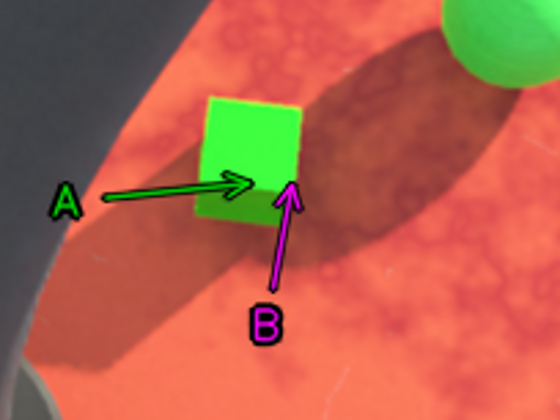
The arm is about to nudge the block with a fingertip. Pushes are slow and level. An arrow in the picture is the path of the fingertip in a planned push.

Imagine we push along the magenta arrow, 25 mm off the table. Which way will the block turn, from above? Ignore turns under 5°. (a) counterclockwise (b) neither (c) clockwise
a
